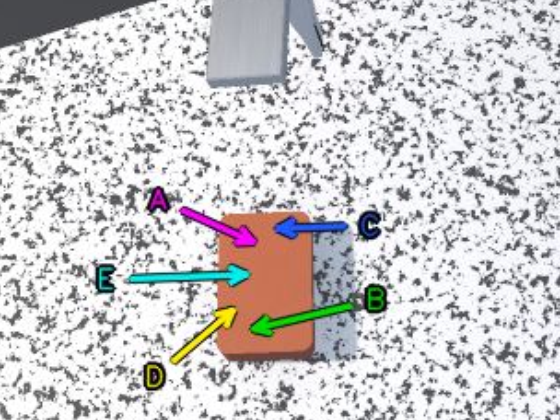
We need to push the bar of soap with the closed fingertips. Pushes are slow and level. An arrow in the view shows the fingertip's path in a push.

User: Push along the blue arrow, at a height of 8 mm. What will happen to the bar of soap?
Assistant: It slides, and turns counterclockwise by about 20° (seen from above).
